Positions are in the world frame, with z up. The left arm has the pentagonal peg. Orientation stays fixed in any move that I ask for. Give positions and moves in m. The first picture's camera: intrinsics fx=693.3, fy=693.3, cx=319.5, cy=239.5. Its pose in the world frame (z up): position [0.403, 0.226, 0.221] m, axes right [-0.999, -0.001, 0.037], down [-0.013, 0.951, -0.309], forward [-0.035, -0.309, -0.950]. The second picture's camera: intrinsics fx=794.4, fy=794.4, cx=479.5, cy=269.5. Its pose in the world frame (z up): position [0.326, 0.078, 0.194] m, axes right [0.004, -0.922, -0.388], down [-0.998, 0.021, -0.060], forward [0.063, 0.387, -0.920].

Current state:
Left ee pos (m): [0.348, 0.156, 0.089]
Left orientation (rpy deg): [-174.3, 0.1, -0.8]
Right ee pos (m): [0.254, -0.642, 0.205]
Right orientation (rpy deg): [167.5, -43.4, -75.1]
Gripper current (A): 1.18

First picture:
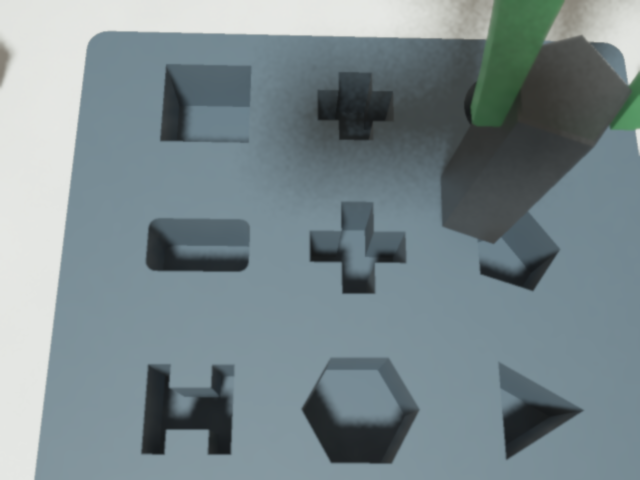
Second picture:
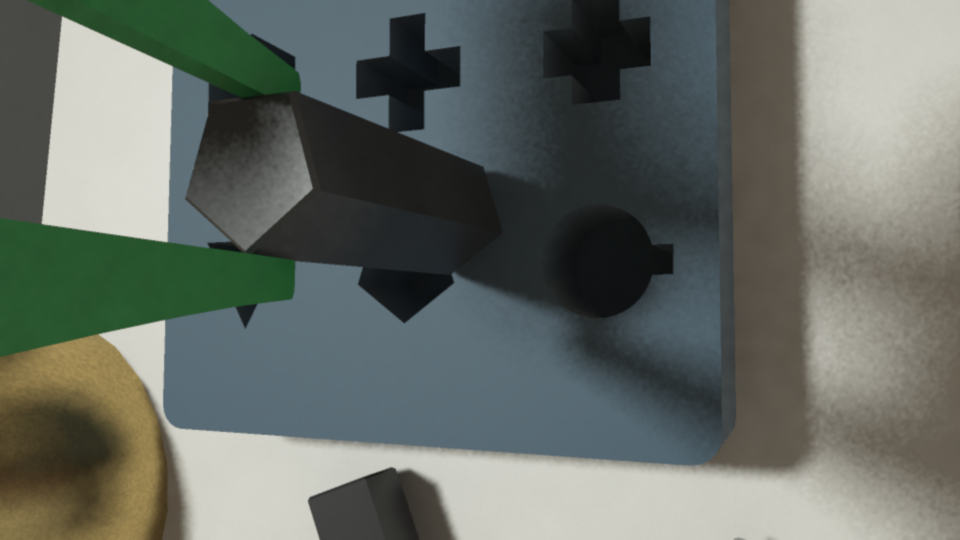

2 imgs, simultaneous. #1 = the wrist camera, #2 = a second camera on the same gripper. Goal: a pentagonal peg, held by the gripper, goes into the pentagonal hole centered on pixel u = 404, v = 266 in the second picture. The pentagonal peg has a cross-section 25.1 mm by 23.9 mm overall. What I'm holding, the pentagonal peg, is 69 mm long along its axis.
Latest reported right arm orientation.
[167.5, -43.4, -75.1]
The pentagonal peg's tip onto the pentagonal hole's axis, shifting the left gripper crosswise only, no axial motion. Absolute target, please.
[0.337, 0.169, 0.089]
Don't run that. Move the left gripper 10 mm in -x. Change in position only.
[-0.010, 0.000, 0.000]
